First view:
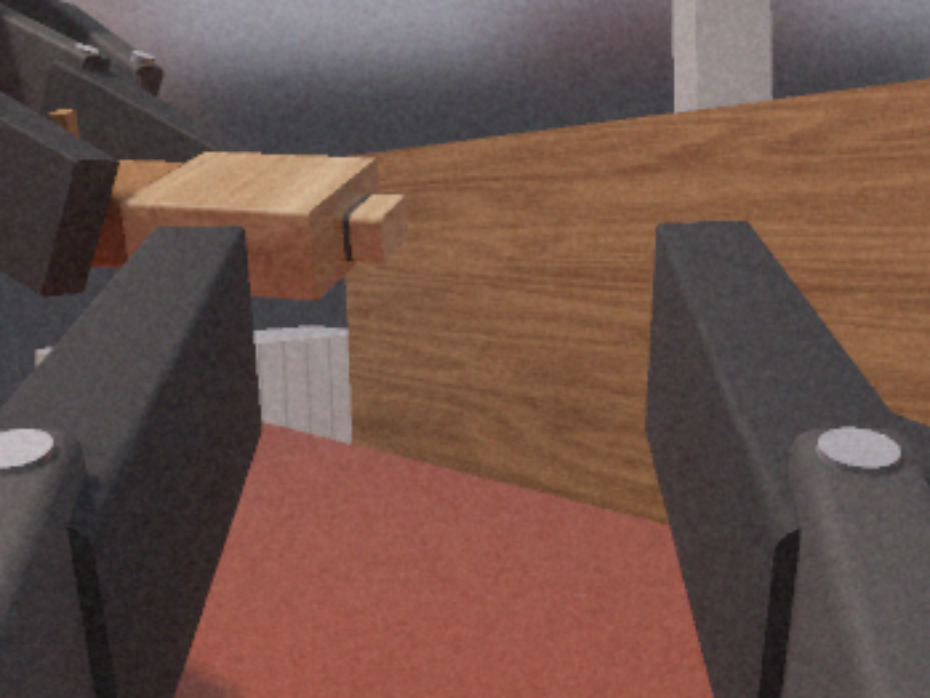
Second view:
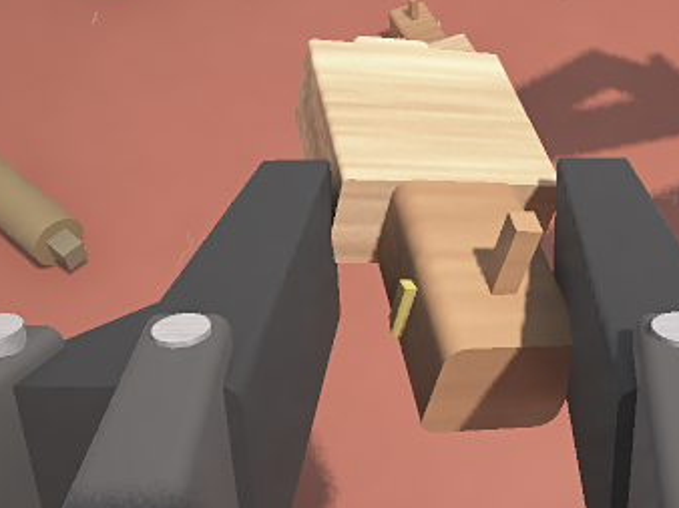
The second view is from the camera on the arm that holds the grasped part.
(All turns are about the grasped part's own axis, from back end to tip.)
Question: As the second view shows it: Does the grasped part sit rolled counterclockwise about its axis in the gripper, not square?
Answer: No
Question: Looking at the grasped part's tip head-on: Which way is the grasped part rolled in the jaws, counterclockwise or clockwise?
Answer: Counterclockwise
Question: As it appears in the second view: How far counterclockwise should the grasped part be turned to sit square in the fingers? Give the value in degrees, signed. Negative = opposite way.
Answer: 16
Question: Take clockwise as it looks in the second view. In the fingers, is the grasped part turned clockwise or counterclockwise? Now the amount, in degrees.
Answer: 16 degrees clockwise
